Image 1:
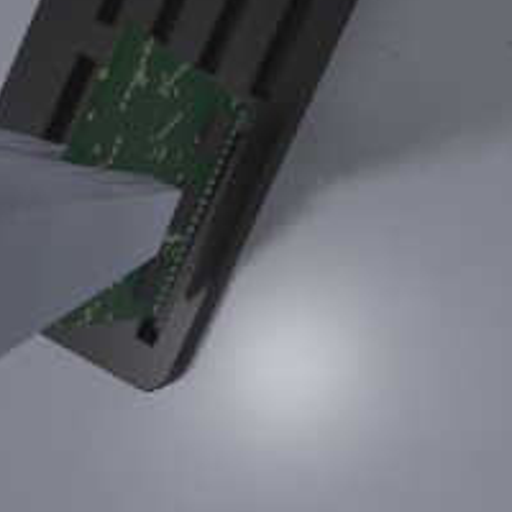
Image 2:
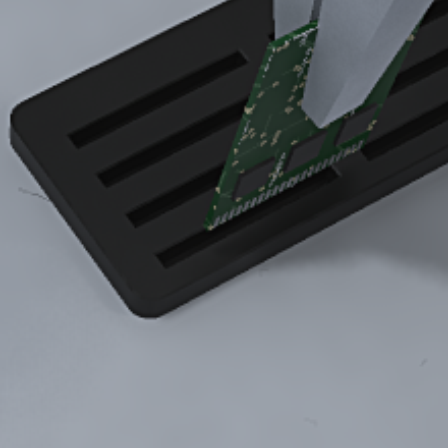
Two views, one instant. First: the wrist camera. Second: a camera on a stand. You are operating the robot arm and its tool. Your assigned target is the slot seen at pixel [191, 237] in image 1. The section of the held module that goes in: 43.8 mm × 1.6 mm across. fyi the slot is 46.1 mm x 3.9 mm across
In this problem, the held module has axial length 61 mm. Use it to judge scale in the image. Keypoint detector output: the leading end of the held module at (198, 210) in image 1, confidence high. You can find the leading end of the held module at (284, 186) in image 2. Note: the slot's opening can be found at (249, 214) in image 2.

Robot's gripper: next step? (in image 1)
Swing the held module's back end 4° toward the bottom of the picture and 4° away from the viewer, pivoting on its leading end. Twist it 3° clockwise, as seen from its back end. Shift the held module 5.3 mm toward the bottom of the picture and 4.8 mm away from the viewer. Then slide it straight in.
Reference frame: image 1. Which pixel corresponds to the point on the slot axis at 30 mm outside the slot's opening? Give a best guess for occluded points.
(126, 243)
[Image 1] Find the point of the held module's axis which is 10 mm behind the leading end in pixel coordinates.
(182, 205)
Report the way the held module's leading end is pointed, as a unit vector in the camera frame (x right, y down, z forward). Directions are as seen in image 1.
[0.14, 0.08, 0.99]
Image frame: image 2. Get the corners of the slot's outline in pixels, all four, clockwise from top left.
(156, 253), (329, 162), (339, 175), (166, 267)
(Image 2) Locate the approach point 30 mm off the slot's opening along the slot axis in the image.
(266, 135)
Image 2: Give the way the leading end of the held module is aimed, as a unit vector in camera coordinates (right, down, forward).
[-0.12, 0.45, 0.89]
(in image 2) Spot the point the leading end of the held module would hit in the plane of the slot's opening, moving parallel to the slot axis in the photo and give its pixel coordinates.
(279, 205)
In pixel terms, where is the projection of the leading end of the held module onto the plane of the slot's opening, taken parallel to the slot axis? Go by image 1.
(212, 209)
